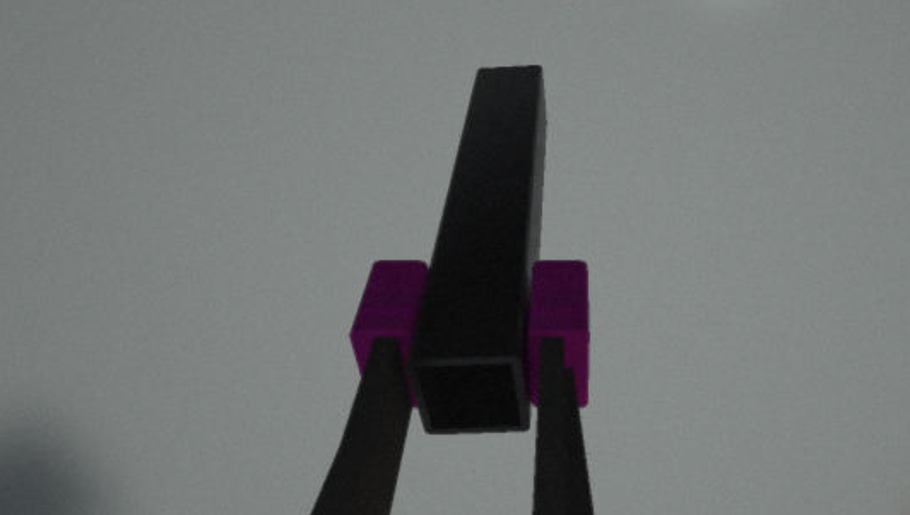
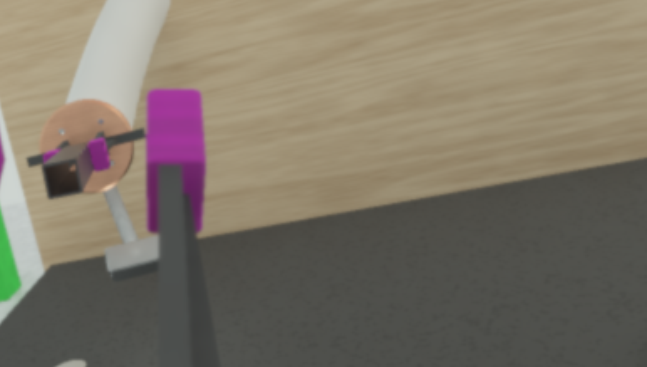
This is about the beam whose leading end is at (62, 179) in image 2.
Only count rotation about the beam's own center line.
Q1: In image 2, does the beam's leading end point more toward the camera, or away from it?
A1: Toward
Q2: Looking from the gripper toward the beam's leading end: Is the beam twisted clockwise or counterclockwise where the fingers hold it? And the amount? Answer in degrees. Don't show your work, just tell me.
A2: Counterclockwise, 3 deg
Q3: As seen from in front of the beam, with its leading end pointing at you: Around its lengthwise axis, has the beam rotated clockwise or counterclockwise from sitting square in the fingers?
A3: Clockwise
